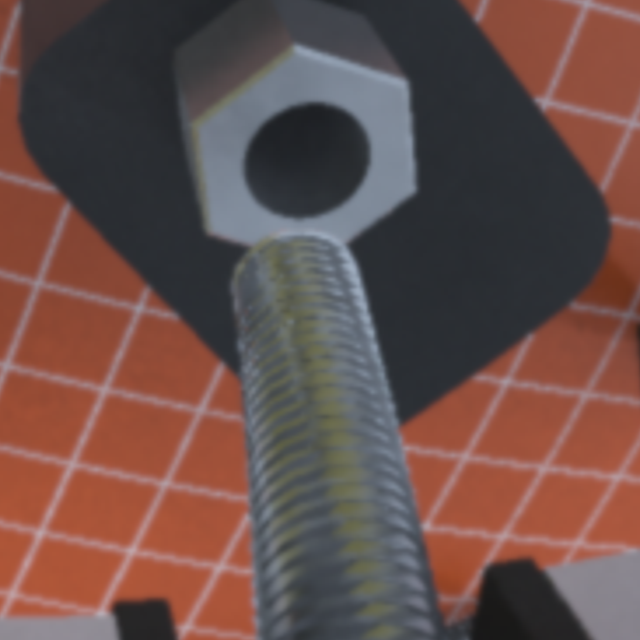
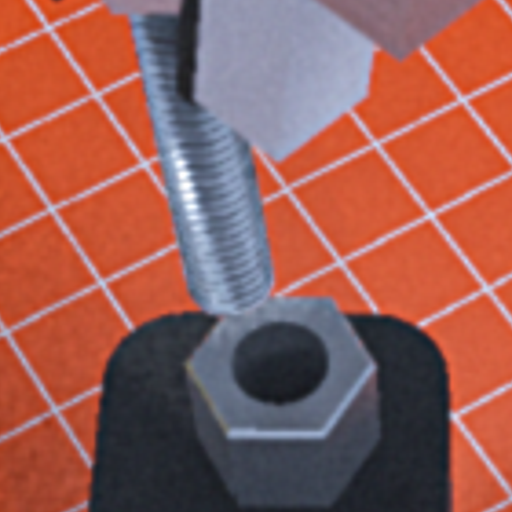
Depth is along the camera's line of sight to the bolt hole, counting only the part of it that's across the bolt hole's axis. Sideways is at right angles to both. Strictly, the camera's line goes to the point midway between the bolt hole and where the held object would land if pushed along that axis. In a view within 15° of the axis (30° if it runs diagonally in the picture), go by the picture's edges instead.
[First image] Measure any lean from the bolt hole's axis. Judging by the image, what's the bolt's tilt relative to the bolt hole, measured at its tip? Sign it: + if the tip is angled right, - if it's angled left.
4.3°
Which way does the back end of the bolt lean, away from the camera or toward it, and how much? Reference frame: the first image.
Toward the camera, 4.2 degrees.
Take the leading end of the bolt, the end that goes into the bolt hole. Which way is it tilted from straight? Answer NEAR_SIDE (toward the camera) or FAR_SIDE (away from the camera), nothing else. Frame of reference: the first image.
FAR_SIDE
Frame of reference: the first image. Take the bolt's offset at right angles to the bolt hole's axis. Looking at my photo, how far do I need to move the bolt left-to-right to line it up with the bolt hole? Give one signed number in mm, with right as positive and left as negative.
+3.5 mm
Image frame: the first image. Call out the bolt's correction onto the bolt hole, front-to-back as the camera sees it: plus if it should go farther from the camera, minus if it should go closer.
-0.7 mm
